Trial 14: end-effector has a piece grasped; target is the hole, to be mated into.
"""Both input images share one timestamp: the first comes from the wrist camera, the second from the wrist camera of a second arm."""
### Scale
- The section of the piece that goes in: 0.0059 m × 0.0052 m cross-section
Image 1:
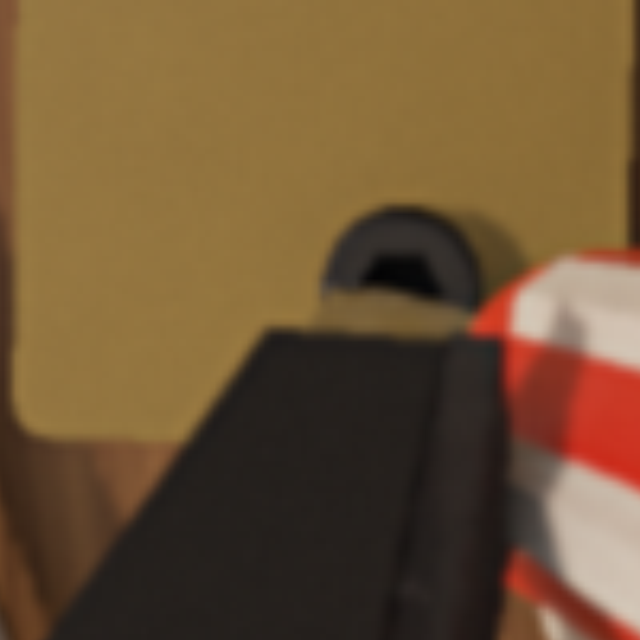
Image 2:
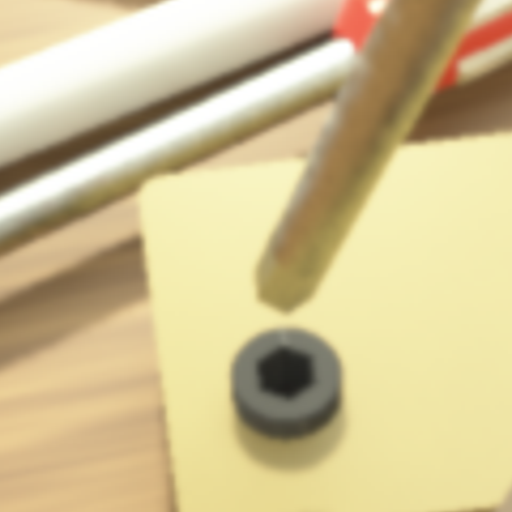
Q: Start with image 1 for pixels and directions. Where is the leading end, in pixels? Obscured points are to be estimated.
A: (350, 330)

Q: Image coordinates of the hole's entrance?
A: (399, 293)

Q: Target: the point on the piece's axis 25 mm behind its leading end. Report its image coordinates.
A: (413, 354)

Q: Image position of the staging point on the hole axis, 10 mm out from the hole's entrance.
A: (386, 330)

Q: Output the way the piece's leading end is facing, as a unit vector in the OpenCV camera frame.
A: [-0.25, 0.07, 0.97]

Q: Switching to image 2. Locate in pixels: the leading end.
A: (282, 286)

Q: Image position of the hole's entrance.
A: (286, 372)

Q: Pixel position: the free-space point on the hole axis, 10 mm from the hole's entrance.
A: (282, 315)

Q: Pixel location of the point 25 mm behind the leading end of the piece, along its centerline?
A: (341, 173)

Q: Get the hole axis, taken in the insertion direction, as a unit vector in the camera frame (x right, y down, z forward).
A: [0.01, 0.44, 0.90]

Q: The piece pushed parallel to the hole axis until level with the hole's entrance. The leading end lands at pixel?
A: (286, 353)

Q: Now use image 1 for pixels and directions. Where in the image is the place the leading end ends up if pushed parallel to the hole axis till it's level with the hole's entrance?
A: (367, 288)

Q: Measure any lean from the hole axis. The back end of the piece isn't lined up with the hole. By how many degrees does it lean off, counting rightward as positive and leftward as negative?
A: +14°

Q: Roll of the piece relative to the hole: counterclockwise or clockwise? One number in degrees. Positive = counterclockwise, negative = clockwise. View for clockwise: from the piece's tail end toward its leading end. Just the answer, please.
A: -1

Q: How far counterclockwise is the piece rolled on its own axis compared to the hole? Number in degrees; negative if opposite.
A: -1

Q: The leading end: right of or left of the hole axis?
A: left

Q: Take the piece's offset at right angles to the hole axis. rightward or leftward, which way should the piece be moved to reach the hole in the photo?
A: rightward

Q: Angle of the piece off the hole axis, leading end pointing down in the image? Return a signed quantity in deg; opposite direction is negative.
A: 11

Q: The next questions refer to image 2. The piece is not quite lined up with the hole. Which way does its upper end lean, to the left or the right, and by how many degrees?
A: To the right, 12°
